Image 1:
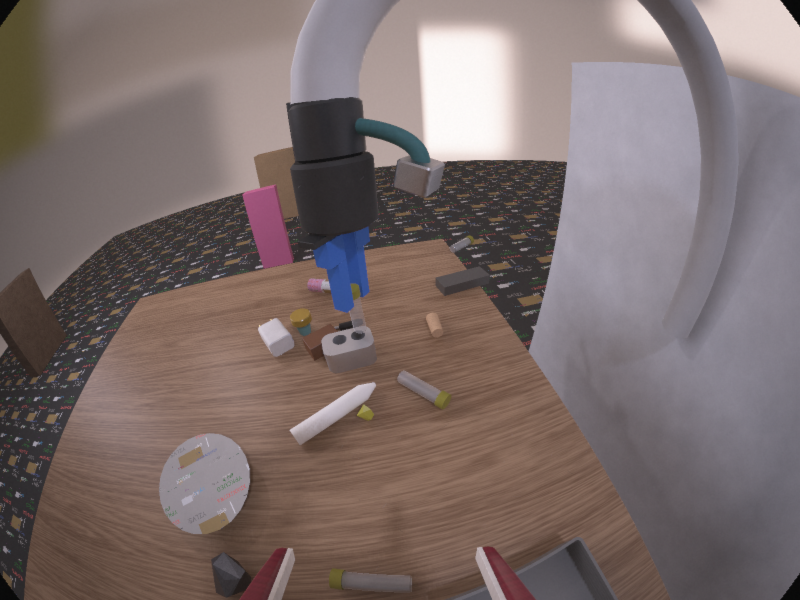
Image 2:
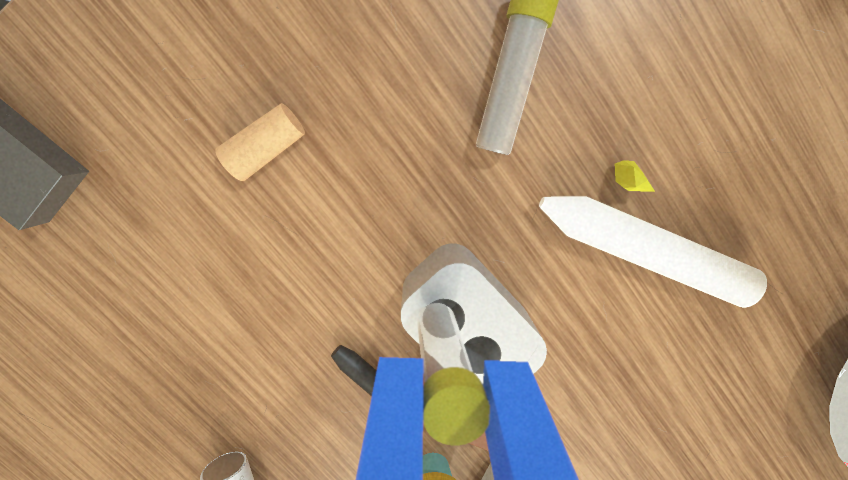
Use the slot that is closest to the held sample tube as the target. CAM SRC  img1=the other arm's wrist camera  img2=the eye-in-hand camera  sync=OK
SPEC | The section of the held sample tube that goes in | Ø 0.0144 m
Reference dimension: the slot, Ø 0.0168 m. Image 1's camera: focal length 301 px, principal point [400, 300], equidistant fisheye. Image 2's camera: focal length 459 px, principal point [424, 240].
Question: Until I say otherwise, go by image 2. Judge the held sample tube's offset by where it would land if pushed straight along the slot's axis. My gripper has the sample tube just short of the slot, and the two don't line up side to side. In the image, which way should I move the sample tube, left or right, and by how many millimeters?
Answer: Right, 3.1 mm

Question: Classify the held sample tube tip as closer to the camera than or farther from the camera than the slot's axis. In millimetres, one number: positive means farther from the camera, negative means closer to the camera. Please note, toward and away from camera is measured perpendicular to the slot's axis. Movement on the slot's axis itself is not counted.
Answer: -2.9

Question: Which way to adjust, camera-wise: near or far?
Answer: Far.

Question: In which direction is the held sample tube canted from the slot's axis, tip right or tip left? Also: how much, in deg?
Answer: left, 3 degrees

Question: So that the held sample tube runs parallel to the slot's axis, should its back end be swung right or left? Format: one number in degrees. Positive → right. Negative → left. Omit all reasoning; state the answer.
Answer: -3
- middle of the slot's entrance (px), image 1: [357, 335]
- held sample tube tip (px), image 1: [360, 329]
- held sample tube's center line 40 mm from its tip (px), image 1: [354, 302]
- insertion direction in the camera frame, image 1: [0.07, 0.81, 0.59]
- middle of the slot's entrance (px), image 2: [443, 318]
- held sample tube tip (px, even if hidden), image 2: [435, 319]
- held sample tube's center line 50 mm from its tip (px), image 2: [452, 396]
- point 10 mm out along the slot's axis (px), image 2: [445, 329]
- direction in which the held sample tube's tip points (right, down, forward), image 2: [-0.07, -0.25, 0.97]
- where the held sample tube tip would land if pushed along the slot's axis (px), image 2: [435, 312]
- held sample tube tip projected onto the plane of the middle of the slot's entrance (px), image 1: [361, 333]

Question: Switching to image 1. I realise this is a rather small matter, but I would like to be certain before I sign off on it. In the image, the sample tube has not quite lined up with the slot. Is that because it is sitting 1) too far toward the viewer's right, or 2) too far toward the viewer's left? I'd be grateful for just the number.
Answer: 1
